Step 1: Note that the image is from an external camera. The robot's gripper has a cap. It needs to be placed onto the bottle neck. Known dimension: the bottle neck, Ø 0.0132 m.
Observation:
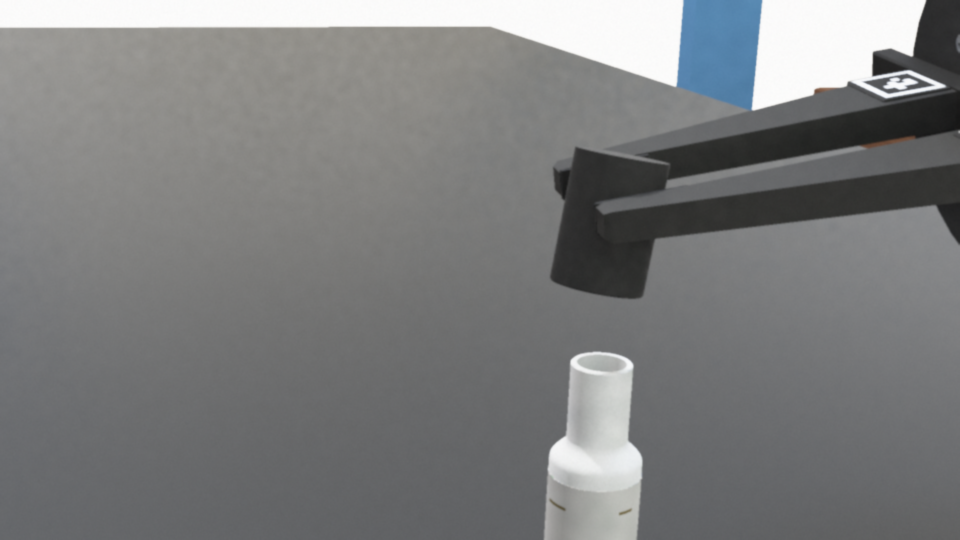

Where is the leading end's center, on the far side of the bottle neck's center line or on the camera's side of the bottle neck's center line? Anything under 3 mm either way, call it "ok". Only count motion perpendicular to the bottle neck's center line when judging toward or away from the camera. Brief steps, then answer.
Leading end at (596, 287), bottle neck at (602, 362)
Gap along the axis ≈ 18.2 mm
Pushed straight on, it lands at (590, 370)
Its miss has a component of 8.8 px towards the camera
Scale that way ≈ 1.66 px/mm
Offset = 8.8 / 1.66 = 5.3 mm
Final answer: Camera's side

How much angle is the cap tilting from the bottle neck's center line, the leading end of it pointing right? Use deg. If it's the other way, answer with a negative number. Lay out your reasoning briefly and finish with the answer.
Leading end at (596, 287)
20 mm back along its center line: (615, 191)
If it were straight, that would be at (602, 192)
The difference has a component of 13.0 px right
At about 4.98 px/mm, that's 13.0 / 4.98 = 2.6 mm
Its top leans asin(2.6 / 20) = 7° that way, so its leading end points left
Final answer: -7

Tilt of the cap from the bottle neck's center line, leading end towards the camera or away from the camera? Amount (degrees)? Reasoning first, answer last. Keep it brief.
If it were straight, the cap would be seen about 73° from end-on
It's seen about 82° from end-on
Its top leans 82 - 73 = 9° away from the camera, so its leading end points towards the camera
Final answer: 9° towards

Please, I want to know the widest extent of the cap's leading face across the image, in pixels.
95

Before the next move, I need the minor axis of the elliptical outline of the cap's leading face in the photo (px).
13

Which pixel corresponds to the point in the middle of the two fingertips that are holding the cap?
(577, 201)

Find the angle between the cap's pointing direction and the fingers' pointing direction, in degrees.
71

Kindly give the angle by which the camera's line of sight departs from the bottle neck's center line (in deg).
70

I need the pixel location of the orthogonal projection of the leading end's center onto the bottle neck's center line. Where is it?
(607, 280)
